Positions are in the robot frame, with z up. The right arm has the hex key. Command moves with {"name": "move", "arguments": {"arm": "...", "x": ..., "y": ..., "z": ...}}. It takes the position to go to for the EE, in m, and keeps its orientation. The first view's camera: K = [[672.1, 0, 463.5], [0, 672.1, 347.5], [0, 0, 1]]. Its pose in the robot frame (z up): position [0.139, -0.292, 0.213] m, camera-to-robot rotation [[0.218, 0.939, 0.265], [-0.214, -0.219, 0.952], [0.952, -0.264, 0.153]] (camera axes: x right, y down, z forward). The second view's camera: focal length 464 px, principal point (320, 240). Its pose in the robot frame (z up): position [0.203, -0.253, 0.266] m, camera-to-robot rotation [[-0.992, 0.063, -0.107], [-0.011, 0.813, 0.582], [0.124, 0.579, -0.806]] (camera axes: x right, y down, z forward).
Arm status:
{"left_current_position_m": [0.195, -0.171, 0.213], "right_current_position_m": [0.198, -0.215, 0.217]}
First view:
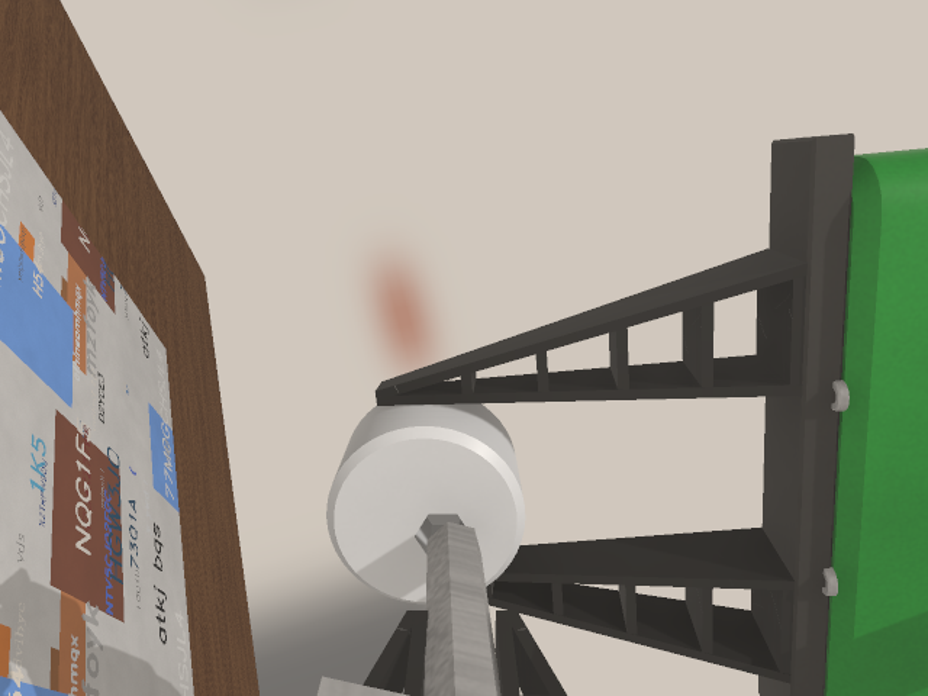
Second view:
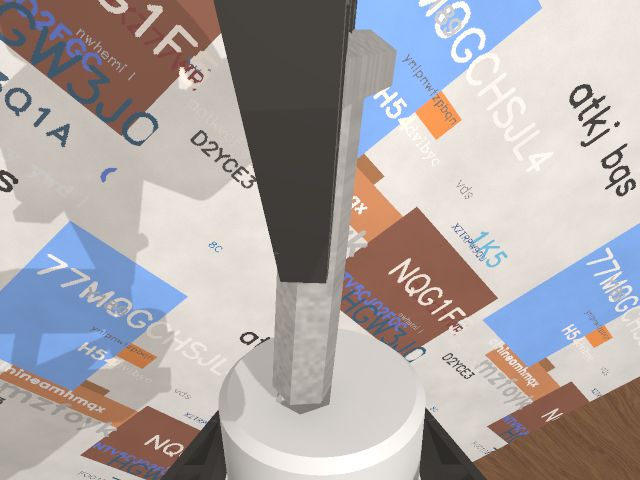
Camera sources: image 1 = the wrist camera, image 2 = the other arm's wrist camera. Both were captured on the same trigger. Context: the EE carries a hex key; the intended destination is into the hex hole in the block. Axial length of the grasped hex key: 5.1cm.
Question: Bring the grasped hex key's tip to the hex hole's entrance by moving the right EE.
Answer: {"name": "move", "arguments": {"arm": "right", "x": 0.198, "y": -0.212, "z": 0.216}}
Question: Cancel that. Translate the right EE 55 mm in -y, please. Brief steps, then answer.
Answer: Now at [0.198, -0.215, 0.217]
Move by [0.000, -0.055, 0.000]
x: 0.198 + 0.000 = 0.198
y: -0.215 - 0.055 = -0.270
z: 0.217 + 0.000 = 0.217
Final answer: {"name": "move", "arguments": {"arm": "right", "x": 0.198, "y": -0.270, "z": 0.217}}
